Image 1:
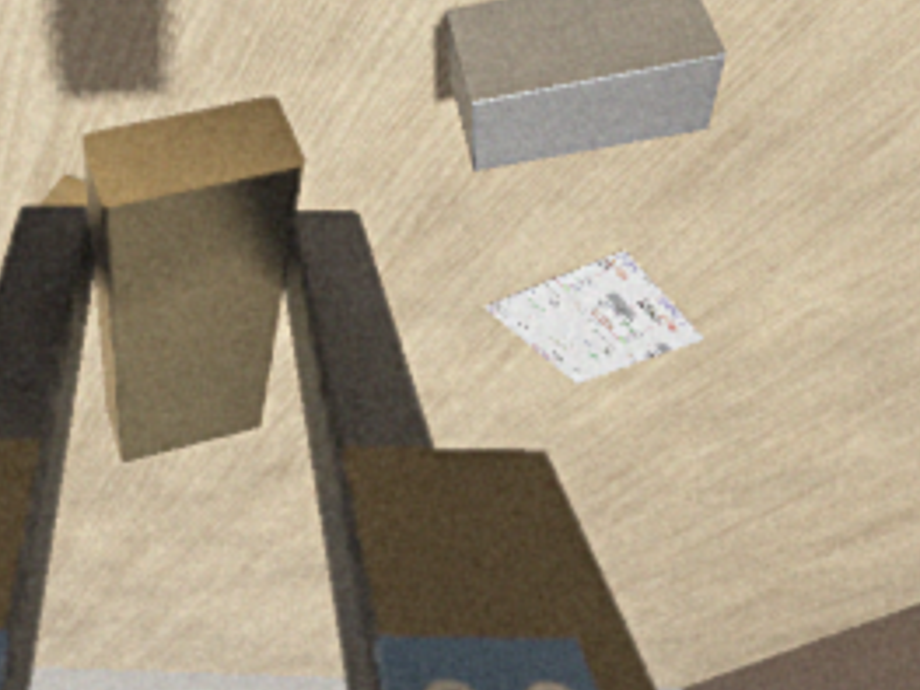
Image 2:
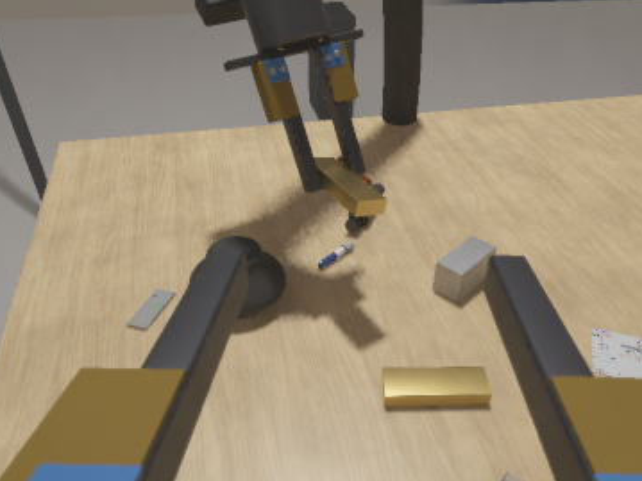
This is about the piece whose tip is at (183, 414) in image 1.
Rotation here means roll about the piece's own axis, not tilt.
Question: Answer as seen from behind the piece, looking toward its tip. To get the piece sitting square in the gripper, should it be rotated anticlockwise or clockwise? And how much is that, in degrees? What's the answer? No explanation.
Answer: 17° clockwise

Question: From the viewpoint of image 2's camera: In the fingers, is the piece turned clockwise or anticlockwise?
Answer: clockwise

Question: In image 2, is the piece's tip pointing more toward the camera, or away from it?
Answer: toward

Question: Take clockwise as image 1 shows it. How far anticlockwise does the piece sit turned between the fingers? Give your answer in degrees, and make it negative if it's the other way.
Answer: 17

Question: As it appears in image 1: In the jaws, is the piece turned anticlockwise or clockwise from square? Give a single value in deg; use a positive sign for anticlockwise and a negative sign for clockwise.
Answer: 17

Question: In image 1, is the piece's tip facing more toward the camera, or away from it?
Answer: away
